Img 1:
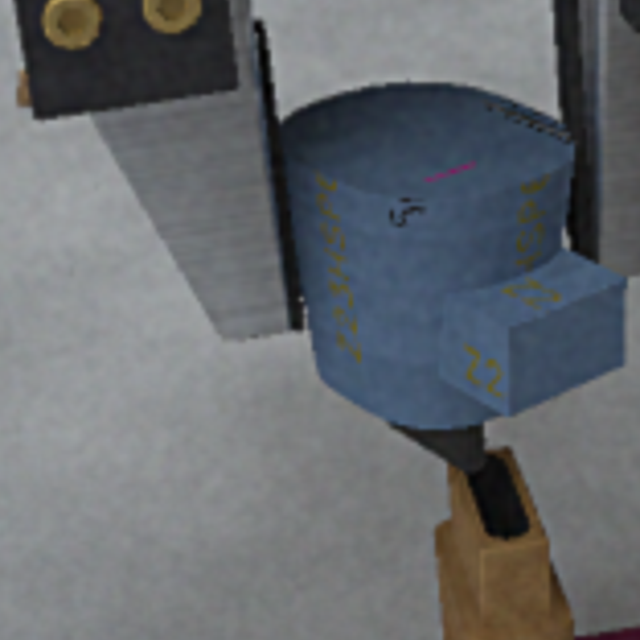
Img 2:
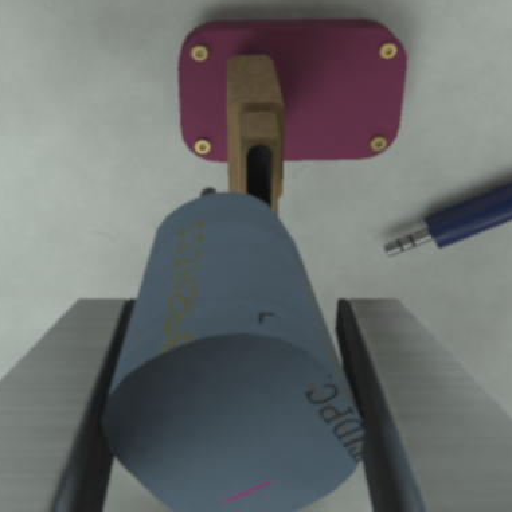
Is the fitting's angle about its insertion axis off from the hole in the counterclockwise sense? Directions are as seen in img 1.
Yes.
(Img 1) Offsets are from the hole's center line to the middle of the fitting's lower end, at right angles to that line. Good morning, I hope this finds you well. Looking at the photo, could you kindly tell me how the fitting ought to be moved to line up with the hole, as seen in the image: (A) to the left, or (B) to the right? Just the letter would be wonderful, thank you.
B
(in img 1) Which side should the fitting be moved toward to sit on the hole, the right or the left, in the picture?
right
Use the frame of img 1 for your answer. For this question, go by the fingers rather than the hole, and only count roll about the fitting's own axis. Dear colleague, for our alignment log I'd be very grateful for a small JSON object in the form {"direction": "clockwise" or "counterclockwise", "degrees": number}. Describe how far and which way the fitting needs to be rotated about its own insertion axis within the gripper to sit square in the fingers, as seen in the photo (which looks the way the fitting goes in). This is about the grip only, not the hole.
{"direction": "clockwise", "degrees": 29.2}
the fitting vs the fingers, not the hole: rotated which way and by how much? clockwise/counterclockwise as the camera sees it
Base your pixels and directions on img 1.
counterclockwise, 29.2°
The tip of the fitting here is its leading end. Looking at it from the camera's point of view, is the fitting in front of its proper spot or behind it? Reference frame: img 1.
front
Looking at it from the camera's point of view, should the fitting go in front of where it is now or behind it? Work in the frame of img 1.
behind
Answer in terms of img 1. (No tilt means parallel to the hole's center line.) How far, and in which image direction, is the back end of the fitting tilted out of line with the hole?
2.0° to the right
